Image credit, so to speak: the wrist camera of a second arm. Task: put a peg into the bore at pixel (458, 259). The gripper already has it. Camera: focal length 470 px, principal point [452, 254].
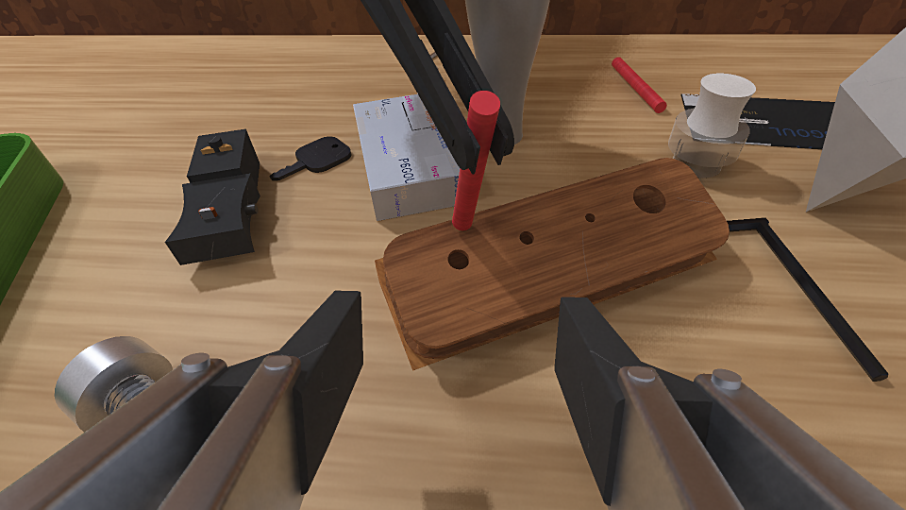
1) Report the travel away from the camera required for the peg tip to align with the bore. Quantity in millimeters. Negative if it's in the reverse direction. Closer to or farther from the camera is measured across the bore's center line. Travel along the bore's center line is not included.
-15

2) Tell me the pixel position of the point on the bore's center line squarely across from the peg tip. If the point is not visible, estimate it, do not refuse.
[459, 256]

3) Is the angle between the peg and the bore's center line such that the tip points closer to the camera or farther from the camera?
Farther

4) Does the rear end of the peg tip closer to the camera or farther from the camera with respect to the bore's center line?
Closer

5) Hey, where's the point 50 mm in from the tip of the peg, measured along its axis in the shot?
[477, 143]

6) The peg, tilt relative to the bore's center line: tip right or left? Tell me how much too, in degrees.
Right, 1°
